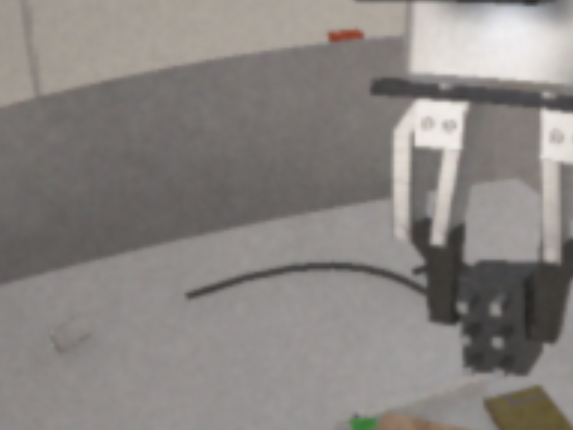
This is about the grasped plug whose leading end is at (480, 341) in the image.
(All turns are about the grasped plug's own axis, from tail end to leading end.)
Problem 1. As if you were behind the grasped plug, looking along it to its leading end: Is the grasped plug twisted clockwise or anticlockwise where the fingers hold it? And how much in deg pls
clockwise, 6.9°

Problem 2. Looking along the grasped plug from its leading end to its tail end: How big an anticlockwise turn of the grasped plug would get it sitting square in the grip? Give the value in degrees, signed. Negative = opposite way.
-6.9

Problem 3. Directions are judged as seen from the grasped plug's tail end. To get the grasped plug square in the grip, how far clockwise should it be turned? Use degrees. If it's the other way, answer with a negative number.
-6.9
